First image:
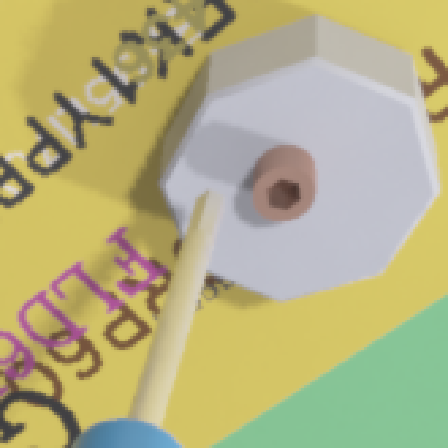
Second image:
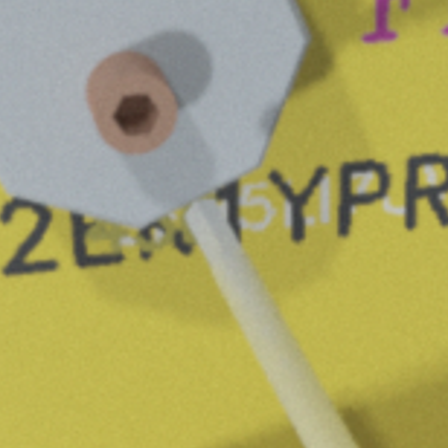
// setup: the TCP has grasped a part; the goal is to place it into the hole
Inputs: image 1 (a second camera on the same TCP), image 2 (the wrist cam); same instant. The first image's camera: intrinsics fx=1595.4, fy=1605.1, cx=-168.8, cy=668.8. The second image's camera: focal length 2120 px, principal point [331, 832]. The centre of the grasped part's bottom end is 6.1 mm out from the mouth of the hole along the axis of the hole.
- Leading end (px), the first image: [211, 202]
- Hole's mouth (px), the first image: [283, 194]
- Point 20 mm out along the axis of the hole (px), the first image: [281, 279]
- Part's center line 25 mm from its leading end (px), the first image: [178, 310]
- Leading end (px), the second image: [202, 214]
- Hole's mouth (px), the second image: [136, 114]
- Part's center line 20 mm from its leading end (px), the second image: [262, 322]
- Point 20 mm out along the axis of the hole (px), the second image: [173, 204]
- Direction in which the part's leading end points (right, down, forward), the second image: [-0.32, -0.70, 0.63]
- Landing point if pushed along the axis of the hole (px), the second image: [191, 187]
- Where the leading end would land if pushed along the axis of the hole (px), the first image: [213, 177]
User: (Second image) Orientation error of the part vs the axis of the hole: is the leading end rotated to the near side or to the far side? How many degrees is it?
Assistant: 6.1 degrees to the near side
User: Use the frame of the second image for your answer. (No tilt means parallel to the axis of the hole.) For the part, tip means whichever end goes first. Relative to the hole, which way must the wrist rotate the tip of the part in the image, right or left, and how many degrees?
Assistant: Right, 3.1 degrees
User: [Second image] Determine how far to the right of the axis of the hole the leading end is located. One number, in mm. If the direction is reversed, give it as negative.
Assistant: +2.2
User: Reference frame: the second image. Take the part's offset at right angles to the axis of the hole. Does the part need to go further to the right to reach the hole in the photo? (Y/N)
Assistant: N
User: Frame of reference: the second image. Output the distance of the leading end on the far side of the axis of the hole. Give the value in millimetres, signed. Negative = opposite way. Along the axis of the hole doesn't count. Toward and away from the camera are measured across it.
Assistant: +9.6
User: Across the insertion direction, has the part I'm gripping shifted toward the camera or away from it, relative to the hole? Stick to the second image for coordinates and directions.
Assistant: It has shifted away from the camera.
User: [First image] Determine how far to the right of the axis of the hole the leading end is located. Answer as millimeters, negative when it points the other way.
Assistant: -9.5
